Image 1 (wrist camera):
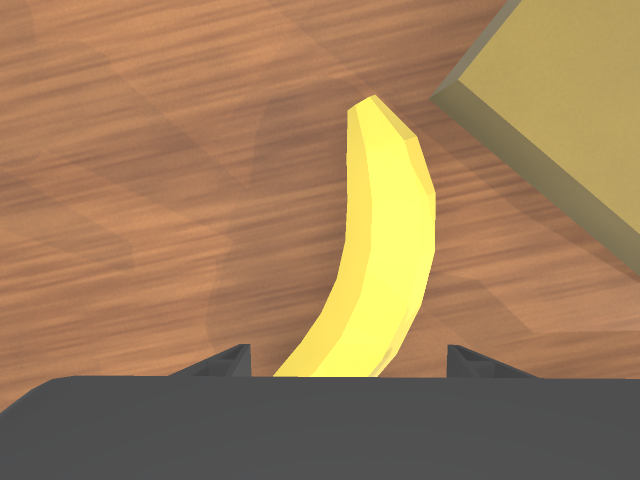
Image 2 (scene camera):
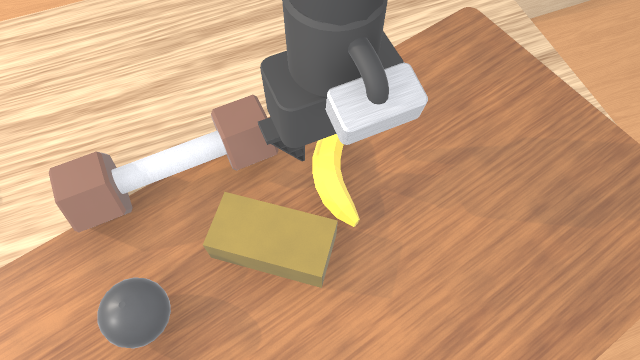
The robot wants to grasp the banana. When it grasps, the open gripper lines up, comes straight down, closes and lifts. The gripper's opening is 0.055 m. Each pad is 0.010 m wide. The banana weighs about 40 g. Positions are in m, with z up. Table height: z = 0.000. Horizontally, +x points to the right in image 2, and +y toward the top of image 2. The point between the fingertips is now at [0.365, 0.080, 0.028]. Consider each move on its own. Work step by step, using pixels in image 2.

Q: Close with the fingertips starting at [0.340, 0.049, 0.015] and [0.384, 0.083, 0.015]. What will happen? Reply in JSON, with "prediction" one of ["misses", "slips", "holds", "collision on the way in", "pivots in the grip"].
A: Open fingertips: [304, 181] and [349, 150]
Their height above the table: 0.015 m
Way in: clear.
The fingers overlap it by 0.009 m from their tips.
They meet a corner or a slope.
That's too steep for friction to hold.
Answer: {"prediction": "slips"}

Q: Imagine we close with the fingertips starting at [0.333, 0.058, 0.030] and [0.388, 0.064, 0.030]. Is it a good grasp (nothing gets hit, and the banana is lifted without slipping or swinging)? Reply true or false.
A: Open fingertips: [295, 166] and [354, 159]
Their height above the table: 0.030 m
Way in: clear.
Between the pads: nothing. They close 0.006 m short of it.
Answer: false

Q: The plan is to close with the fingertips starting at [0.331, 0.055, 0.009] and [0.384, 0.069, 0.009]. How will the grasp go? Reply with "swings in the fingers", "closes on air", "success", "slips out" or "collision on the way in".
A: Open fingertips: [294, 179] and [349, 166]
Their height above the table: 0.009 m
Way in: clear.
The fingers overlap it by 0.015 m from their tips.
Width at the pads: 0.028 m
Once gripped, the pads press on it about 5° from head-on.
Weight: about 40 g
Center of mass: [331, 171], 0.005 m horizontally from the middle of where it's gripped
The pads can hold that.
Answer: success
